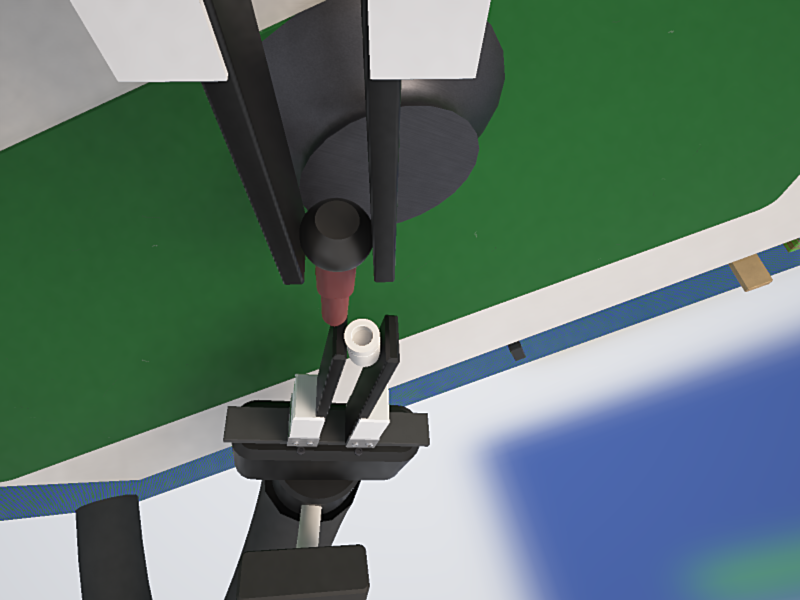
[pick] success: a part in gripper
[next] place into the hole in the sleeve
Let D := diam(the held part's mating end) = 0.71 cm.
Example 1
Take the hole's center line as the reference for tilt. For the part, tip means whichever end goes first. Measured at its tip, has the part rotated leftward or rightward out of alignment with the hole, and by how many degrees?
Leftward, 5.7°
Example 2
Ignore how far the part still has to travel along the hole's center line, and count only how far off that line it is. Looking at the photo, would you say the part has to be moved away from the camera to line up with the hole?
No
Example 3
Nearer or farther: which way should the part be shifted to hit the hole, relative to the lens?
Nearer
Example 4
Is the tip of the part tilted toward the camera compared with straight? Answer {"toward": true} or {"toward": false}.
{"toward": false}
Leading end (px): (334, 318)
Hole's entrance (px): (362, 335)
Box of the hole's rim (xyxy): [351, 325, 372, 345]
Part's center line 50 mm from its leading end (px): (336, 265)
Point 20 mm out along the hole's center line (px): (359, 318)
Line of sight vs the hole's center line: 17.4 deg
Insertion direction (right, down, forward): [-0.03, 0.36, 0.93]
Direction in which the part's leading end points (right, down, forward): [-0.13, 0.36, 0.93]
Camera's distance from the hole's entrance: 20.1 cm
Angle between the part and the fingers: 7.0 deg
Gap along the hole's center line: 0.5 mm
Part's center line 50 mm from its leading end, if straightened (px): (319, 264)
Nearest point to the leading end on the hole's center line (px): (362, 335)
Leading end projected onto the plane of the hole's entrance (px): (334, 318)
